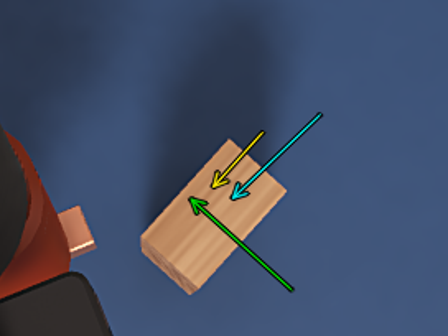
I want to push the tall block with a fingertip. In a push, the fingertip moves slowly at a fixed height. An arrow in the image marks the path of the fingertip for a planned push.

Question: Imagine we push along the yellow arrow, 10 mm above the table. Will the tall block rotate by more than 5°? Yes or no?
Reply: Yes
